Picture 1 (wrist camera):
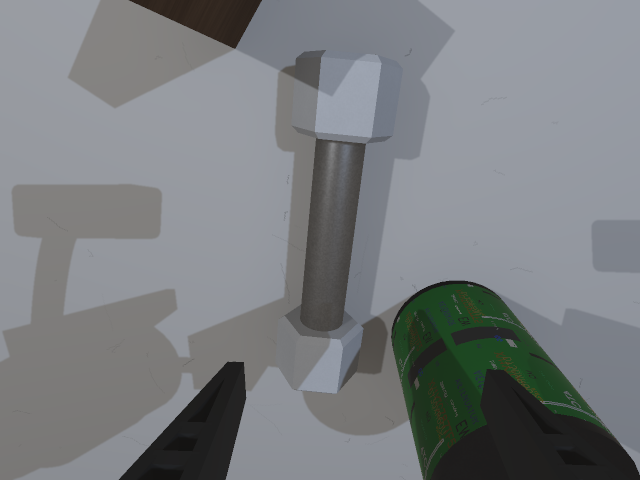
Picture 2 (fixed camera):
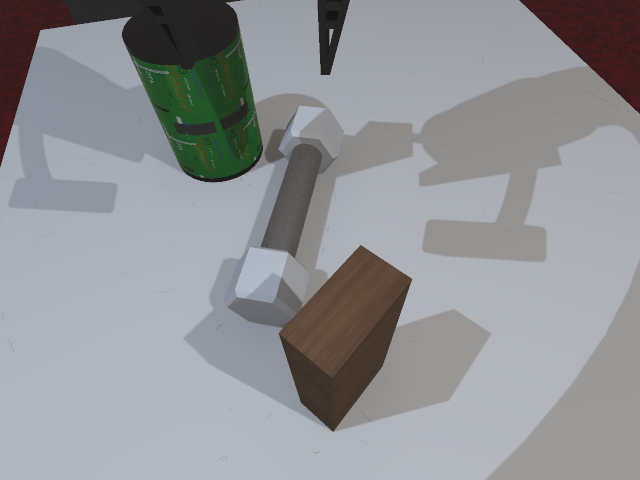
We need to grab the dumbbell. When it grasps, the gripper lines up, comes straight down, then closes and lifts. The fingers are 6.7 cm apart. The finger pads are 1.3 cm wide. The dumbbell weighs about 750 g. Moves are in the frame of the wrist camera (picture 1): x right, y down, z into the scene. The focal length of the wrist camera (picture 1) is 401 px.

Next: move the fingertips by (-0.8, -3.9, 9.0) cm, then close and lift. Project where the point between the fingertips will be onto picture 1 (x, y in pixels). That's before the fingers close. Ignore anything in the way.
(329, 242)

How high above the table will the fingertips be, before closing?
2.7 cm

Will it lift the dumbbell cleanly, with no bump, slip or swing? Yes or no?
No
